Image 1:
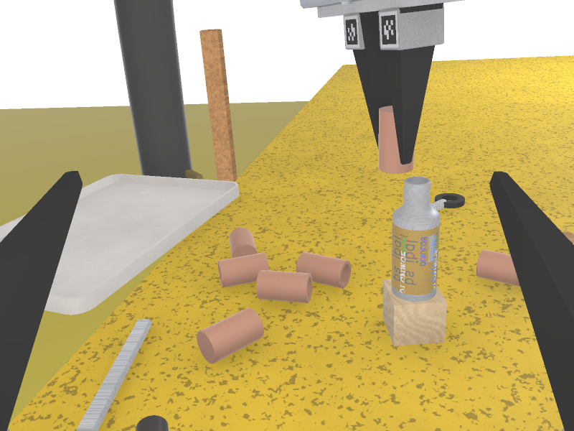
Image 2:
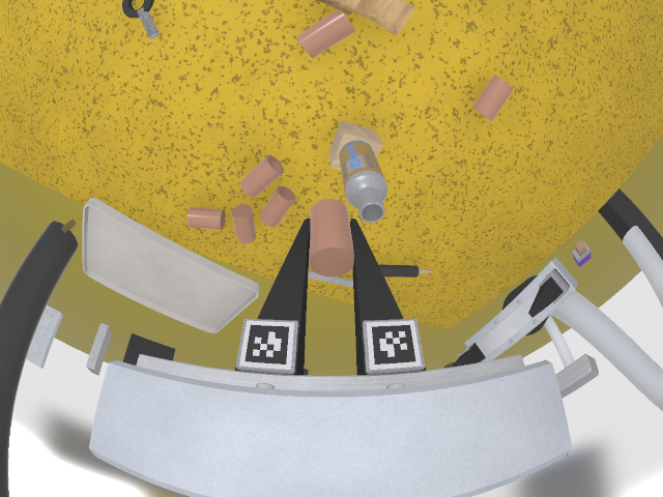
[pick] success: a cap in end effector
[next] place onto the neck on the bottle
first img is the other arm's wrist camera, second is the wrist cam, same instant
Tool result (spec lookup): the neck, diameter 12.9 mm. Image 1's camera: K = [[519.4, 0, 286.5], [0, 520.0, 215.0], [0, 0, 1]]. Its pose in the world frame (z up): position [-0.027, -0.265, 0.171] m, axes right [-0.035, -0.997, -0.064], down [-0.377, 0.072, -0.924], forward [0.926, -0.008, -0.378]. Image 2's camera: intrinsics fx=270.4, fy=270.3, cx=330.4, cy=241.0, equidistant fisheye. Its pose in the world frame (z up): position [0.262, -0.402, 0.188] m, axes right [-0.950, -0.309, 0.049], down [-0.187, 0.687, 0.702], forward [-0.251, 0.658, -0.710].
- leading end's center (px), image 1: (396, 168)
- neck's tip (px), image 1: (417, 180)
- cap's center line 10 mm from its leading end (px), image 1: (396, 149)
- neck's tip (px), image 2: (372, 213)
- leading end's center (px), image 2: (329, 213)
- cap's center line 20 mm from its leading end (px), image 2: (331, 243)
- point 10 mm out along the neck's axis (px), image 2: (375, 226)
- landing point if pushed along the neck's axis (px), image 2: (329, 213)
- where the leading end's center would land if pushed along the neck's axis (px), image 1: (396, 169)

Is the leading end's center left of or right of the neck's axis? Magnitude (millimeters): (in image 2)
20.7 mm left

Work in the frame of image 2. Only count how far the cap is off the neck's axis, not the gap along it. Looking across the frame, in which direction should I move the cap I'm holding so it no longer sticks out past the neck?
To the right.

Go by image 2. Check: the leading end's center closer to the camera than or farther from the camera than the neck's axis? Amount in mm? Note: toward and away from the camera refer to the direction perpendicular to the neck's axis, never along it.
4.5 mm closer

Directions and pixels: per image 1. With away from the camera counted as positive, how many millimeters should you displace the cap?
-18.2 mm

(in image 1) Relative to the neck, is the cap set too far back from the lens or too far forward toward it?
Too far back from the lens, 18.2 mm.
